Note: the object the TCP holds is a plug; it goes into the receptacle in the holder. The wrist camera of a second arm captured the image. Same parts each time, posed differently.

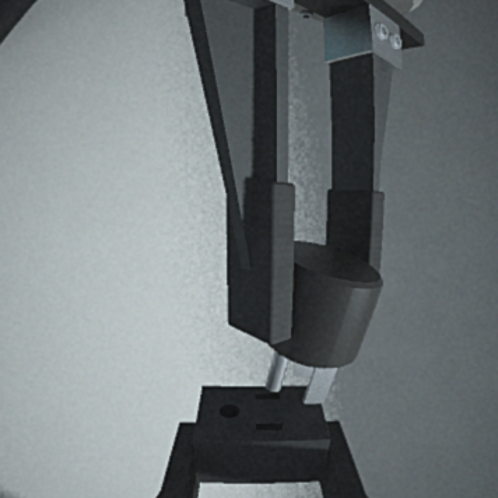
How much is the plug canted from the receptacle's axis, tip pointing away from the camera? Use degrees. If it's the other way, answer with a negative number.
-1
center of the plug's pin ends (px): (291, 388)

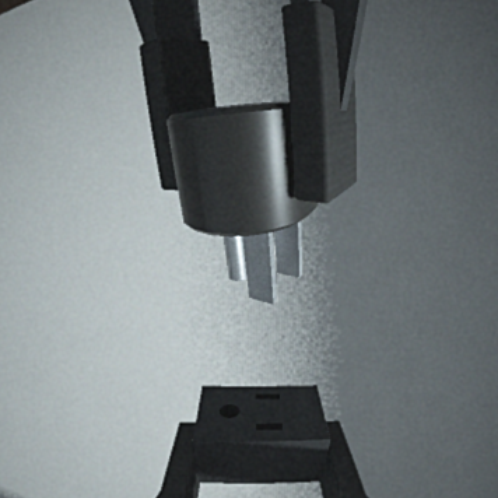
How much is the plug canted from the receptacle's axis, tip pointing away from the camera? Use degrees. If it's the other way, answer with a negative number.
8
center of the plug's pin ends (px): (258, 282)

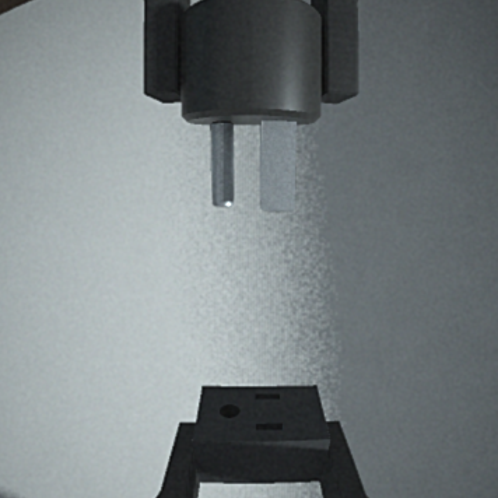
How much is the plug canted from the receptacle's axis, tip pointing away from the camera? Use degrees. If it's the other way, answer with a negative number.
0
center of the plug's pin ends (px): (250, 206)

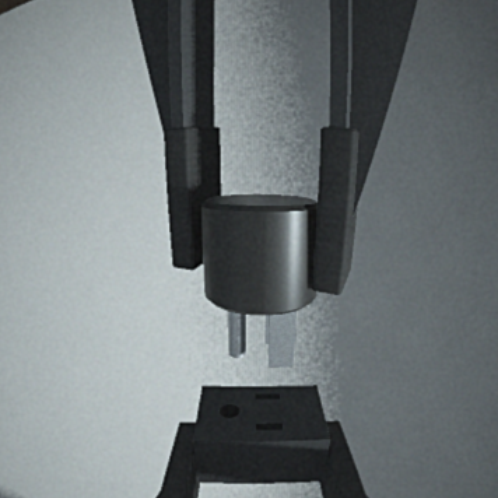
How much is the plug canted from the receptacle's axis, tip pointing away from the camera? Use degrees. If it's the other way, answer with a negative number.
-3
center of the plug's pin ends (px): (259, 354)

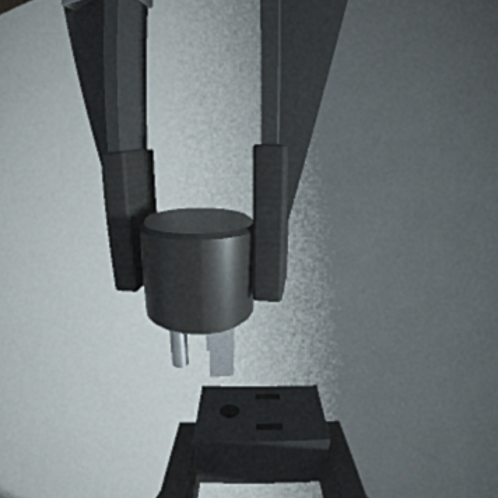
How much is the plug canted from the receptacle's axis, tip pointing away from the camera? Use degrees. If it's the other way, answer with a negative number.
1
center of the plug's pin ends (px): (201, 363)

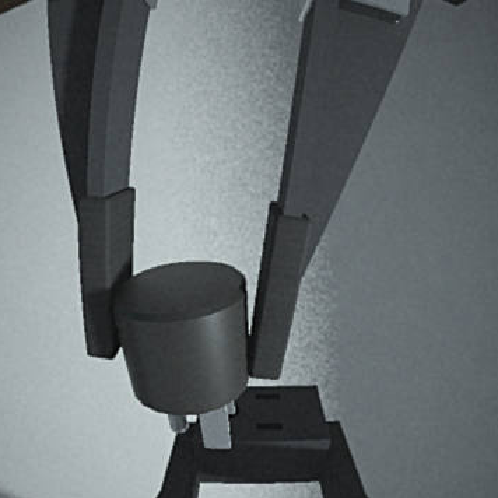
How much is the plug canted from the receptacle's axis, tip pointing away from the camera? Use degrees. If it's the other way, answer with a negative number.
-1
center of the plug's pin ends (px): (201, 428)

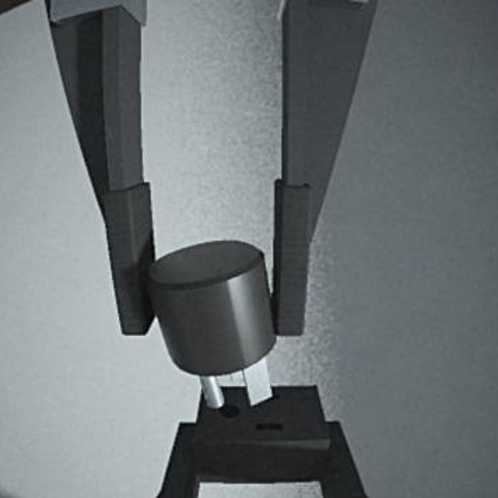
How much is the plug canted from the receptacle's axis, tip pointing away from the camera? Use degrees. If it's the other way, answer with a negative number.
0
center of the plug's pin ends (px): (234, 395)

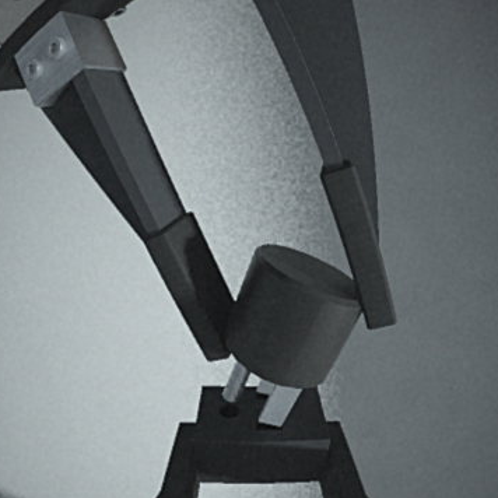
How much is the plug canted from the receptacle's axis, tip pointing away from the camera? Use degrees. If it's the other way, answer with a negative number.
-2
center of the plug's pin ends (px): (250, 402)
